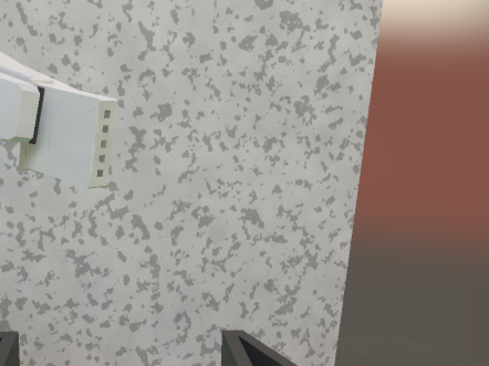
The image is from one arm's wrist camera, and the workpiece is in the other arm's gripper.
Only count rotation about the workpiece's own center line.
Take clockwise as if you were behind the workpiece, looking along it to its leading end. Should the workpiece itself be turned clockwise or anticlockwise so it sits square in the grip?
Anticlockwise
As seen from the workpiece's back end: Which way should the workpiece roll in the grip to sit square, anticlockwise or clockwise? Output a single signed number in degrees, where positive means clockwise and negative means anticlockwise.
-6
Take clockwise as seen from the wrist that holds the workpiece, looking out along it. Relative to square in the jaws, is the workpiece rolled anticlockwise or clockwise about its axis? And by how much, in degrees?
6 degrees clockwise
